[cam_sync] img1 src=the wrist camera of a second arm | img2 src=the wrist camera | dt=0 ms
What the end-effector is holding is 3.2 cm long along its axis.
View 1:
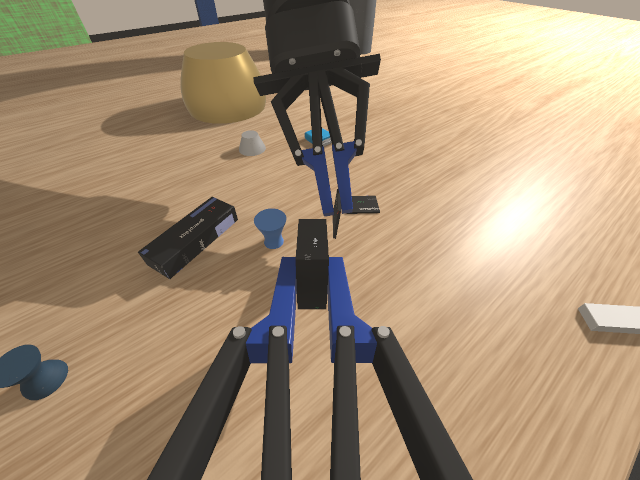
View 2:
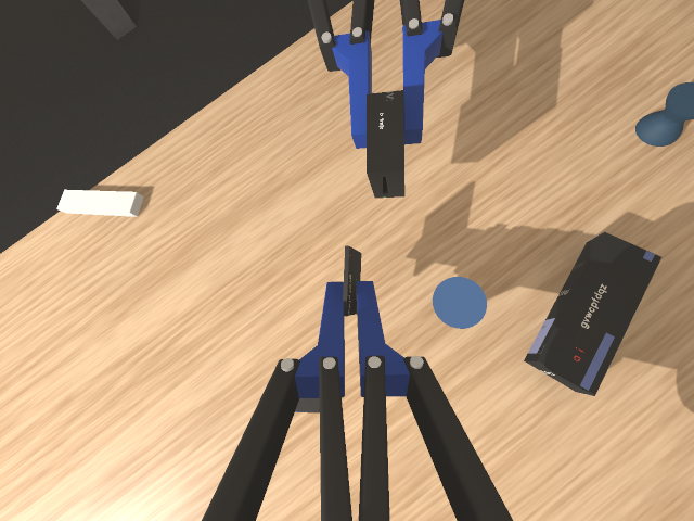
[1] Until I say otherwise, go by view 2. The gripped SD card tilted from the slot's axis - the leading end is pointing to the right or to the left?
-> Right

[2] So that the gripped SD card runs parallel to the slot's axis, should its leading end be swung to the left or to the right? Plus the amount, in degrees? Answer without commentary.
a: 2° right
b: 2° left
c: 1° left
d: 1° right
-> b

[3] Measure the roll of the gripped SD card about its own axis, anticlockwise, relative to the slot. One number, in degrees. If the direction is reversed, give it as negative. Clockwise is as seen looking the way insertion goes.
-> 5

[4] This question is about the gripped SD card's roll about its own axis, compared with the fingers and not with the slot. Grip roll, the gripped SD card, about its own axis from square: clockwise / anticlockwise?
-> Anticlockwise

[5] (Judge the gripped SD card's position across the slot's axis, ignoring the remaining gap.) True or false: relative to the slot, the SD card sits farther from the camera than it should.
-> True

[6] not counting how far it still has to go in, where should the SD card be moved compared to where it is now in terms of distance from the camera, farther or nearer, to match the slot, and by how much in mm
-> nearer, 7.9 mm
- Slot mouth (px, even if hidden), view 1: (315, 243)
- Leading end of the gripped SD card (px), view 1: (337, 225)
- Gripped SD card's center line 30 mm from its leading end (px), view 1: (336, 203)
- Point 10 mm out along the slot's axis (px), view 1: (315, 234)
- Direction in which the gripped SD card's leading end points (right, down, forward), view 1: [-0.02, 0.61, -0.79]
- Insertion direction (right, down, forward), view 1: [0.02, 0.60, -0.80]
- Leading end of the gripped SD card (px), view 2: (353, 249)
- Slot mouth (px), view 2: (384, 186)
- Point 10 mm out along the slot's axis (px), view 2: (384, 207)
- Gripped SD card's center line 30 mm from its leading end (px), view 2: (351, 310)
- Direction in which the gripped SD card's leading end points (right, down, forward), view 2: [0.04, -0.99, 0.10]
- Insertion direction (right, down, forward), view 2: [0.00, -1.00, 0.10]
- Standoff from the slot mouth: 29.2 mm
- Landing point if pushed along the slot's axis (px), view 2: (354, 192)
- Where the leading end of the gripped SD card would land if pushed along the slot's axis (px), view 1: (340, 251)

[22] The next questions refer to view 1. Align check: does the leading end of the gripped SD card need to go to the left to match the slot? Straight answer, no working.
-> Yes

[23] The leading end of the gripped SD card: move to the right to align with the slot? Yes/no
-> No
